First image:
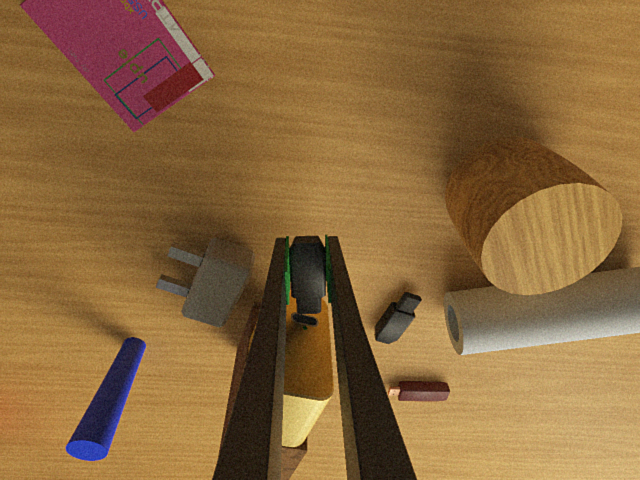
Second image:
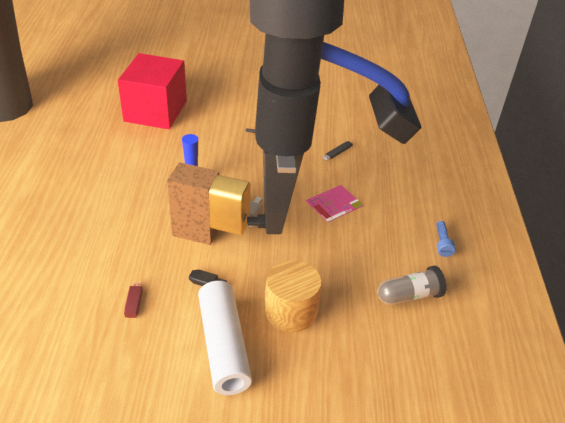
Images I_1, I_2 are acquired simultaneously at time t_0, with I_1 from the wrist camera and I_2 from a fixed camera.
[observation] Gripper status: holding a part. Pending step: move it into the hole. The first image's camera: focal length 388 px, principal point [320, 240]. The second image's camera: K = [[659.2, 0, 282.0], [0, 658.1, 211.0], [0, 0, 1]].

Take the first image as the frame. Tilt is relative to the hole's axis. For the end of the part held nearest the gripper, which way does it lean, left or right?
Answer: left
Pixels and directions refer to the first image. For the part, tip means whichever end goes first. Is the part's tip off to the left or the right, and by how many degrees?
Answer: The right, 20°
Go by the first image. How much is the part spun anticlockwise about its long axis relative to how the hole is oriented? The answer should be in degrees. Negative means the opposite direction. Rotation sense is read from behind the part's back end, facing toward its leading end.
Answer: 0
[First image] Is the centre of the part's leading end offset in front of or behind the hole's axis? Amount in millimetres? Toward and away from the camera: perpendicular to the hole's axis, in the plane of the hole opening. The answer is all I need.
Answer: 3 mm behind
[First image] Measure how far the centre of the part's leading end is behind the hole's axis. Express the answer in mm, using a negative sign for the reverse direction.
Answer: +3
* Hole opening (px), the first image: [304, 319]
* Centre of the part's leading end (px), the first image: [309, 310]
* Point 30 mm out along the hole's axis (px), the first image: [328, 269]
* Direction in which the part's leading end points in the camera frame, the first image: [0.01, 0.85, 0.53]
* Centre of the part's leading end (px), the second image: [247, 220]
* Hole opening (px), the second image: [245, 217]
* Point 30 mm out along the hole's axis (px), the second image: [272, 224]
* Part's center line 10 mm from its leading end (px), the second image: [257, 221]
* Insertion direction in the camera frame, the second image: [-0.96, -0.22, 0.17]
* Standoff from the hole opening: 3 mm
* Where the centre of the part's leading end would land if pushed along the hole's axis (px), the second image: [244, 220]
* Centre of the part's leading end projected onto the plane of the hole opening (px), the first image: [306, 315]
